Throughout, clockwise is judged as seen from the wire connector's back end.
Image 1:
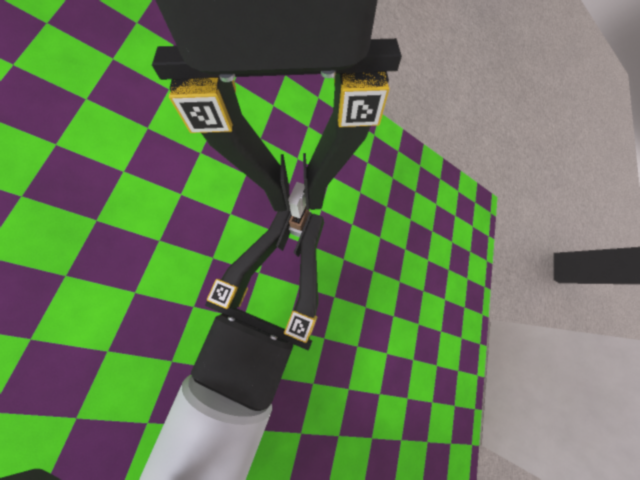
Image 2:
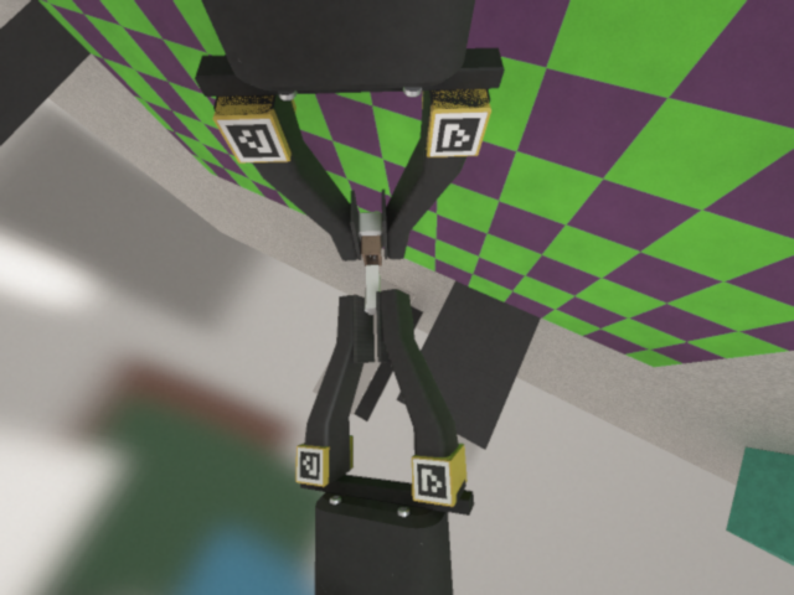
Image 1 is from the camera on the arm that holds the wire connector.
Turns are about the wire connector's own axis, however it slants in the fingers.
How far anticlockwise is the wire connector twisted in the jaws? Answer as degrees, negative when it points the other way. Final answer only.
-24
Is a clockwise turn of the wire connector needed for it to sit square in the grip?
No
